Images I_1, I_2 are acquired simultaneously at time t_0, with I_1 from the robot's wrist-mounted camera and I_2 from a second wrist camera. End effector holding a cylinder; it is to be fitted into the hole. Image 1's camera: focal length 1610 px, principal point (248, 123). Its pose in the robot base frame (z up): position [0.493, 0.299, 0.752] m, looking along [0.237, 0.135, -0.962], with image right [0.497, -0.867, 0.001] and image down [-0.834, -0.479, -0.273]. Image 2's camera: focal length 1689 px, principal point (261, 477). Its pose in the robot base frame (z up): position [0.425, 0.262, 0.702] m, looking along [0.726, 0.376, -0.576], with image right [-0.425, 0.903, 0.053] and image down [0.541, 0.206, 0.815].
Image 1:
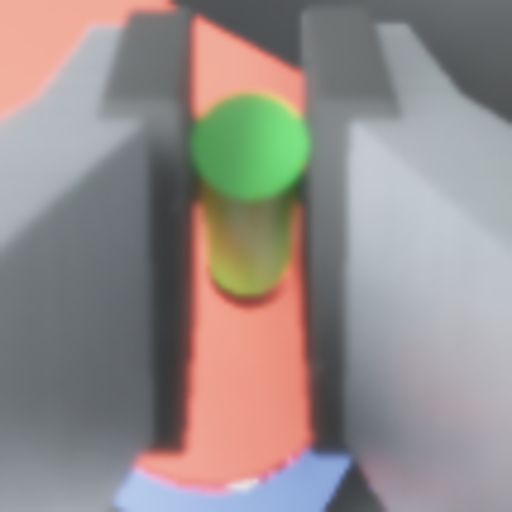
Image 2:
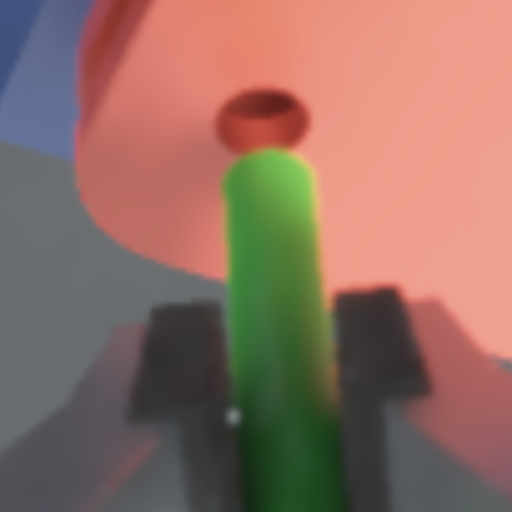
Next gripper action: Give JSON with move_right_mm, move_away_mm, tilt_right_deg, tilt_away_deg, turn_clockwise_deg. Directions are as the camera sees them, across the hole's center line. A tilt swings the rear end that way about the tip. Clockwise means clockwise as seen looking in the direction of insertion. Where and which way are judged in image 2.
{"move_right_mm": -0.1, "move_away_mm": 0.0, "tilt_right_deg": 0, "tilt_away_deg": 0, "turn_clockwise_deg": 0}
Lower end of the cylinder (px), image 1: (248, 252)
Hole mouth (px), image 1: (249, 267)
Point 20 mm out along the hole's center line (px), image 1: (250, 227)
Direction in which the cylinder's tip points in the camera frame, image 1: [0.00, 0.27, 0.96]
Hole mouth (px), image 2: (262, 123)
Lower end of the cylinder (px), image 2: (268, 184)
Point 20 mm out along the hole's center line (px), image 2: (275, 283)
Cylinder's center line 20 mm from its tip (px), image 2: (282, 354)
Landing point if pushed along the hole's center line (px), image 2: (263, 123)
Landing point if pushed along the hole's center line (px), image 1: (248, 267)
